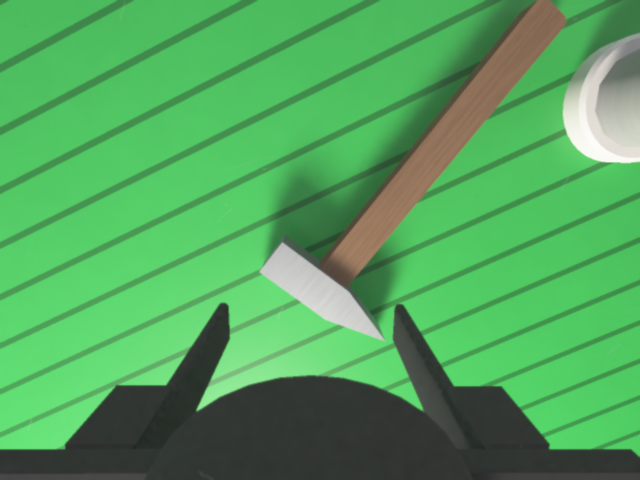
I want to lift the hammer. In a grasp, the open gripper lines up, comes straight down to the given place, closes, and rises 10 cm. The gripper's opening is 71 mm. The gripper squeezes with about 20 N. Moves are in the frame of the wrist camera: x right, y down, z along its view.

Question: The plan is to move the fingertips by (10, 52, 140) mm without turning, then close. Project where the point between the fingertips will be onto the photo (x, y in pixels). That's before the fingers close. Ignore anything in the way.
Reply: (328, 347)

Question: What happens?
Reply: The fingers miss it, and close on air.

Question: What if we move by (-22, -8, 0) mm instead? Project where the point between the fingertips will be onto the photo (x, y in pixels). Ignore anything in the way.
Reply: (262, 304)

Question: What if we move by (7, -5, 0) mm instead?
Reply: (328, 309)

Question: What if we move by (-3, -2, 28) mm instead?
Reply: (308, 306)

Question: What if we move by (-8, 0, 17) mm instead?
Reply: (295, 313)

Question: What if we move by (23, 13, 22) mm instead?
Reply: (359, 337)

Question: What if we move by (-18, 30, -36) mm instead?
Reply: (254, 435)

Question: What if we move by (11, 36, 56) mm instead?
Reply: (332, 361)
